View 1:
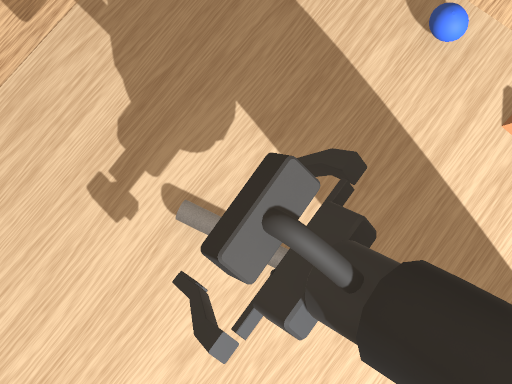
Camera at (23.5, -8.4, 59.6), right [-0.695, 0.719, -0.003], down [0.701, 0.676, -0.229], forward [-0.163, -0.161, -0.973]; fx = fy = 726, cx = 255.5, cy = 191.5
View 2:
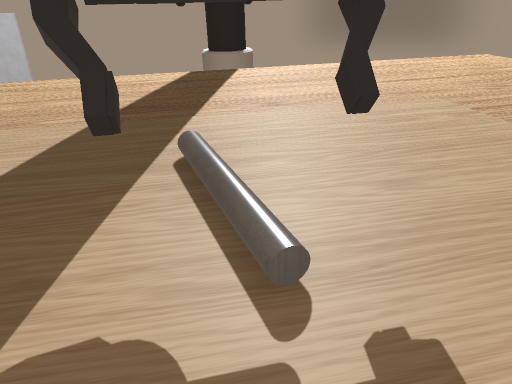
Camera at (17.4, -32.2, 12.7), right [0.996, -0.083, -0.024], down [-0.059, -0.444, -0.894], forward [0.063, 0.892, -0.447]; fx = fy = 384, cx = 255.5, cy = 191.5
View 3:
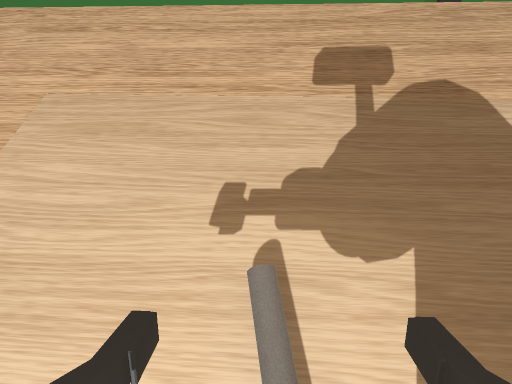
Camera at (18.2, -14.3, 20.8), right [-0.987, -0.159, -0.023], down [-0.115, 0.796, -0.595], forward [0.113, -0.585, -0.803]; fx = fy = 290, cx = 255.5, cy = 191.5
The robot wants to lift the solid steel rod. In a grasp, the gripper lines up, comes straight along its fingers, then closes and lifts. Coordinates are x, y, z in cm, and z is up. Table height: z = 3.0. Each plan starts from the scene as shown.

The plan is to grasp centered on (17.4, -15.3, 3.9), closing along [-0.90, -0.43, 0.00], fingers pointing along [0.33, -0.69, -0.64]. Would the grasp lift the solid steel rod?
Yes.

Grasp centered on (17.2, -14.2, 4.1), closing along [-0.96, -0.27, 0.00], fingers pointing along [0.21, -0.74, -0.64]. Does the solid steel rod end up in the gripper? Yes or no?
Yes
